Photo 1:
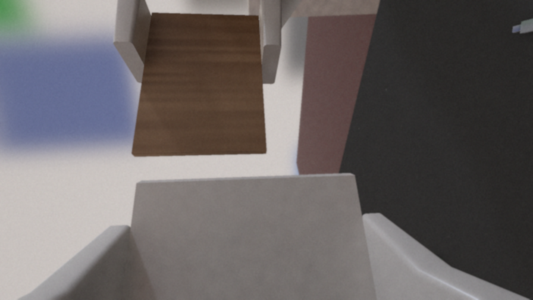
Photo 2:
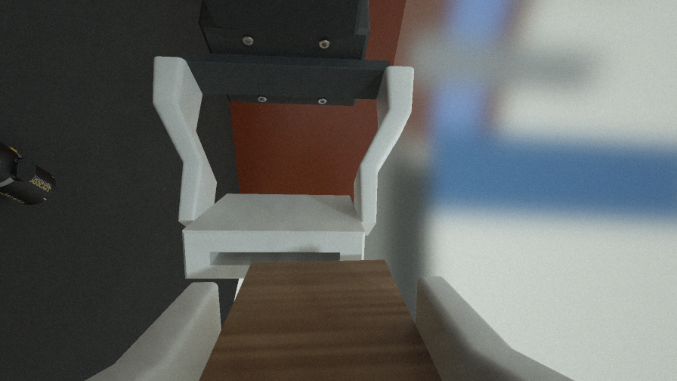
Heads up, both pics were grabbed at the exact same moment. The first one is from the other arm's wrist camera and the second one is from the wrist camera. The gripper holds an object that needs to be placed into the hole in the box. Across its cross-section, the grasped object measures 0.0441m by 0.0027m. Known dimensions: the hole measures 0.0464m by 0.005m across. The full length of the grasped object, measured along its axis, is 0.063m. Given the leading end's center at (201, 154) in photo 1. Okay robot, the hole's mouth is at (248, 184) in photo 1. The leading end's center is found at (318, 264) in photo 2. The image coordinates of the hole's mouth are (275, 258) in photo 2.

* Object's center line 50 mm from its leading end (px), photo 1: (205, 39)
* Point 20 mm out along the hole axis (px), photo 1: (246, 130)
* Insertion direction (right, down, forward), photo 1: [0.05, 0.93, -0.36]
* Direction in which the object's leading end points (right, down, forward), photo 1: [0.06, 0.93, -0.37]
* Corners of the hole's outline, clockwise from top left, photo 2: (209, 251), (340, 252), (339, 265), (210, 265)
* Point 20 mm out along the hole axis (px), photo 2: (267, 285)
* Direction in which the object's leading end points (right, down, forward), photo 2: [-0.06, -0.22, 0.97]
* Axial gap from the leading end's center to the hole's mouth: 10.3 mm
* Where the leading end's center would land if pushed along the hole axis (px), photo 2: (318, 252)
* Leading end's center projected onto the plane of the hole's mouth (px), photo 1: (200, 184)

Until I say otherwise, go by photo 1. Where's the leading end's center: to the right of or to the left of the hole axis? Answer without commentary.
Left

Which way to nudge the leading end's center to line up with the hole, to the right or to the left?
Right

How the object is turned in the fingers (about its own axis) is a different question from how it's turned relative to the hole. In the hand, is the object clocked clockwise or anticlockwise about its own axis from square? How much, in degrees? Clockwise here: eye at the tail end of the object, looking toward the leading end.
0°

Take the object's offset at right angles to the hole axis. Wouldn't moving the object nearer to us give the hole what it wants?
No

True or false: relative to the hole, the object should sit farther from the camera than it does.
True

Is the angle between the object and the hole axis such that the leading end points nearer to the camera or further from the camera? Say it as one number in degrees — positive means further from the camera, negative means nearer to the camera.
-1

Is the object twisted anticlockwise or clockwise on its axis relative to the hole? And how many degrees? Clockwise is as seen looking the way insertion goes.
Anticlockwise, 2°

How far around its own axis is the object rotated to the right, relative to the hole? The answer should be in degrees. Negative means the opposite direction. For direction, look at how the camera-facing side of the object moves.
2

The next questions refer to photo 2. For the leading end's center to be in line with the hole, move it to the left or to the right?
Left

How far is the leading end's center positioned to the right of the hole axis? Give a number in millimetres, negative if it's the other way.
15.0
